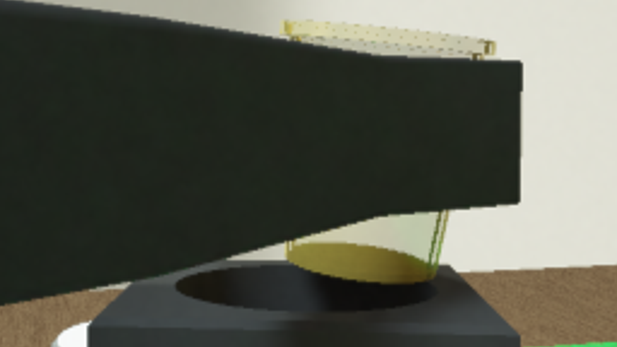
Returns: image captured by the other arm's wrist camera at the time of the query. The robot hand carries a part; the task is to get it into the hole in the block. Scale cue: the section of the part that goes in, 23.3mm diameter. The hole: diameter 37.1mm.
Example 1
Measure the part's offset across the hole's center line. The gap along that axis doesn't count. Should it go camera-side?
Yes.

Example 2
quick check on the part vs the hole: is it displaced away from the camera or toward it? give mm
away from the camera, 12.1 mm

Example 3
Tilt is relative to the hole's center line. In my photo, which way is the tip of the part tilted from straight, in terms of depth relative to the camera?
Away from the camera

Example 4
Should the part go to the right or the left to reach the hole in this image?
The left

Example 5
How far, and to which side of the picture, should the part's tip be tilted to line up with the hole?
5.5° to the right

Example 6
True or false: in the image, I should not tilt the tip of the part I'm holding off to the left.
True
